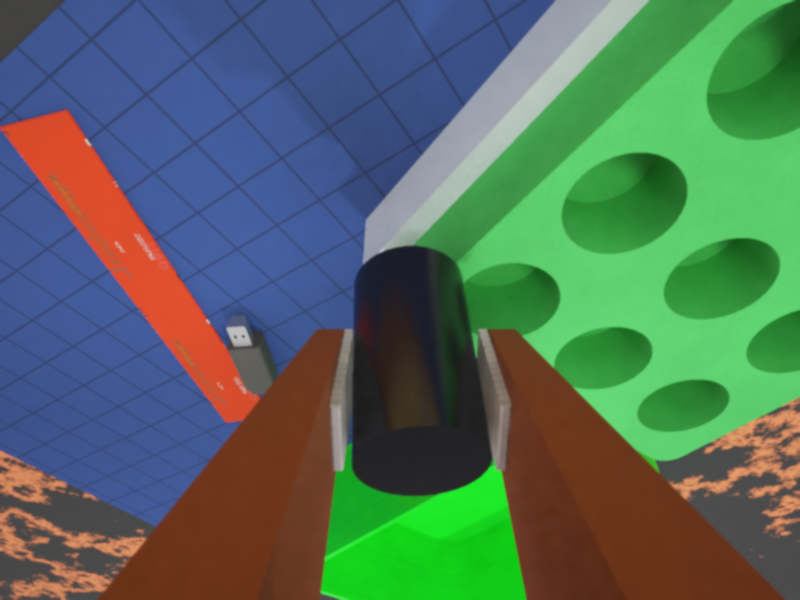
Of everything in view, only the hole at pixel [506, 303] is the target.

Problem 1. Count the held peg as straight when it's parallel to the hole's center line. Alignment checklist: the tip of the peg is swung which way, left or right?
left
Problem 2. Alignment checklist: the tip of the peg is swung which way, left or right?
left
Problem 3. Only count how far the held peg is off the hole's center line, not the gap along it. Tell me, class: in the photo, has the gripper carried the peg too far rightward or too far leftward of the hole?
It has carried it too far leftward.
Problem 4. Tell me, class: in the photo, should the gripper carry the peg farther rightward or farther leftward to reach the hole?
It should carry it farther rightward.
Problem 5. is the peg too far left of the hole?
yes
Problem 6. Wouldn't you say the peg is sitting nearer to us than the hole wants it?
Yes
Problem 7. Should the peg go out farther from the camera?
Yes
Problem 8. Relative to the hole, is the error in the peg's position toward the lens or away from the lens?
Toward the lens
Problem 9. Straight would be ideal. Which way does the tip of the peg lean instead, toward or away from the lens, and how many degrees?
Toward the lens, 2.7°
